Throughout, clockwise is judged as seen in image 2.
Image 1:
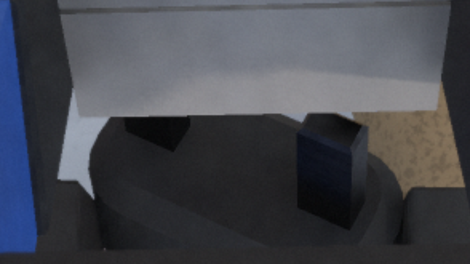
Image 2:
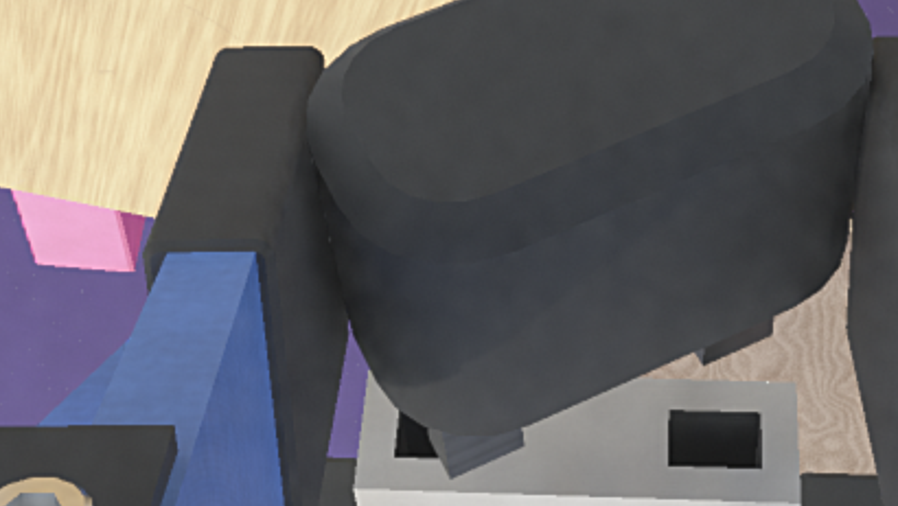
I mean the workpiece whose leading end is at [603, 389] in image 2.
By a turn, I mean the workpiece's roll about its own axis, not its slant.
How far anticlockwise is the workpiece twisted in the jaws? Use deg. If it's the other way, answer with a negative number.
26
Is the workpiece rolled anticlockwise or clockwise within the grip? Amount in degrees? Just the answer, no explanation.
anticlockwise, 26°
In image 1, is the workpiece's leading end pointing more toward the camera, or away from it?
toward
